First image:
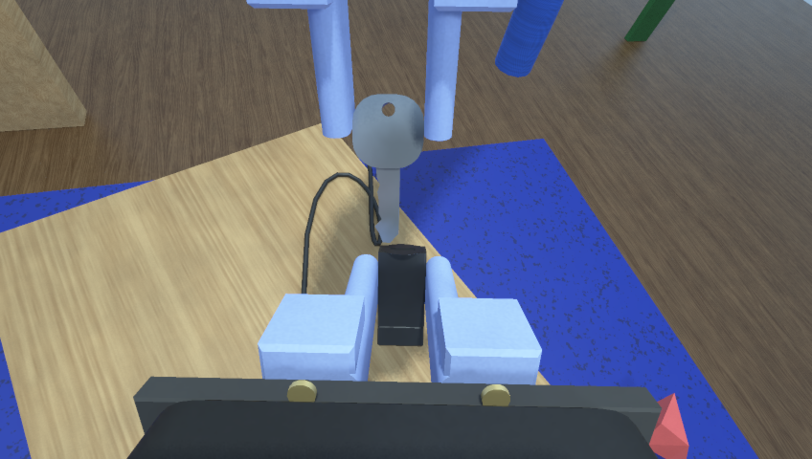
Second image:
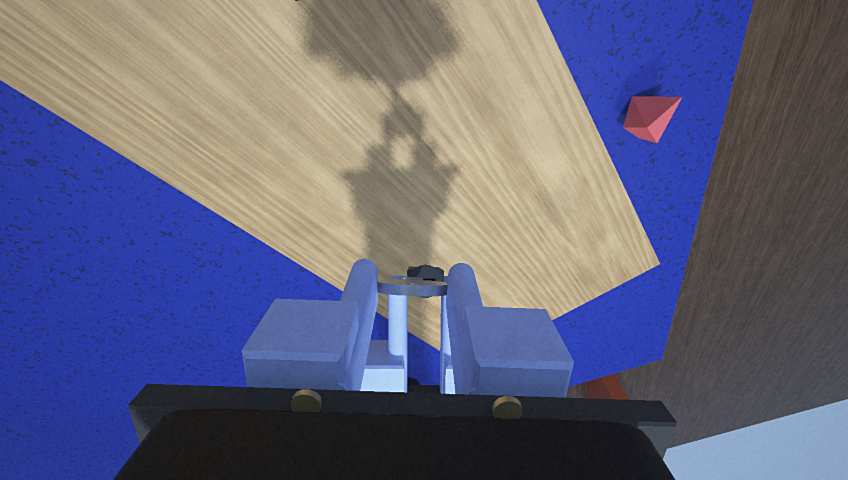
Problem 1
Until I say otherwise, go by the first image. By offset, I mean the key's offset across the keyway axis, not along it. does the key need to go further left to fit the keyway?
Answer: no
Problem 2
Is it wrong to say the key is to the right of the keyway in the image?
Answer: Yes
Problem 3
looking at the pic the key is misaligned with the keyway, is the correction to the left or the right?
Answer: to the right
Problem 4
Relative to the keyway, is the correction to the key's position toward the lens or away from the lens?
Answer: Toward the lens
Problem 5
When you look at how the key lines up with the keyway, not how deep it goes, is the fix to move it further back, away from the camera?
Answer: No
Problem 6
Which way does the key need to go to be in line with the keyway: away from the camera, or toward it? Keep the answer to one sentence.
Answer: It needs to go toward the camera.
